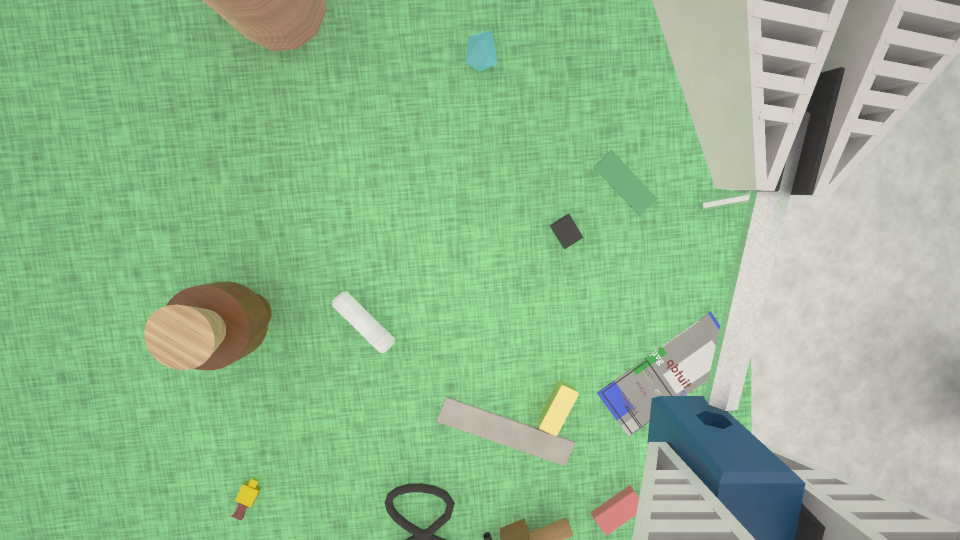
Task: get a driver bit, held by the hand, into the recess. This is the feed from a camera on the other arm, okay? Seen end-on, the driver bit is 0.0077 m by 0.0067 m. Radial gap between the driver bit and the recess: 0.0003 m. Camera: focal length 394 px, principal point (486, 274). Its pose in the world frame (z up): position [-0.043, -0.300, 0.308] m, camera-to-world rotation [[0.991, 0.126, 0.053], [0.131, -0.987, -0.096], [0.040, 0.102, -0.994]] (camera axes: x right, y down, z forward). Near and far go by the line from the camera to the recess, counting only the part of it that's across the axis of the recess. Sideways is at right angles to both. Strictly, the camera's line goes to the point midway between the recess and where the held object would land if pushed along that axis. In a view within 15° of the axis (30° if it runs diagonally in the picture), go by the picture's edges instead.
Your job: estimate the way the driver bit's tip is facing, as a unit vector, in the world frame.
[0.04, -0.99, -0.11]
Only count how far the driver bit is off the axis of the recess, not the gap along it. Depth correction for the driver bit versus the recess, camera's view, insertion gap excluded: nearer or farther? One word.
nearer
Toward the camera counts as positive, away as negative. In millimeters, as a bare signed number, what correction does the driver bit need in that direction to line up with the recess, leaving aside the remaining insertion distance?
3
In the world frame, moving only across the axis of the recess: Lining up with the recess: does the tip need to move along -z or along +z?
+z
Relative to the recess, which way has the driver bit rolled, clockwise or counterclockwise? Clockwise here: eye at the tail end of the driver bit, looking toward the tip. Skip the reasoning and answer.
clockwise
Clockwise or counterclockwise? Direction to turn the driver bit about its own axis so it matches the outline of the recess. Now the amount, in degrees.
counterclockwise, 13.7°
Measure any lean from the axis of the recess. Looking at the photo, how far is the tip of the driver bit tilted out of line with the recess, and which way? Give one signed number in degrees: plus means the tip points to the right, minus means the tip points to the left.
-4.5°
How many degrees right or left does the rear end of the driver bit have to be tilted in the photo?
4.5° left.
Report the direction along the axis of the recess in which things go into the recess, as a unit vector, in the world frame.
[0.13, -0.99, -0.10]
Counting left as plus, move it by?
1 mm
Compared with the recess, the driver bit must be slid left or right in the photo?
Left
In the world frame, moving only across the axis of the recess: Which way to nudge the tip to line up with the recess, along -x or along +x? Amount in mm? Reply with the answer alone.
-x, 2 mm
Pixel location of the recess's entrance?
(714, 419)
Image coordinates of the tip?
(720, 405)
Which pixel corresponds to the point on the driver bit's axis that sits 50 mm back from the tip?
(766, 209)
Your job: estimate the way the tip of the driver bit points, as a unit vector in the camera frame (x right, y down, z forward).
[-0.09, 0.97, 0.21]
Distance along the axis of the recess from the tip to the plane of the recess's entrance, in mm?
3 mm
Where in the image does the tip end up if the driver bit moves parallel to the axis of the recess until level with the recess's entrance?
(718, 415)
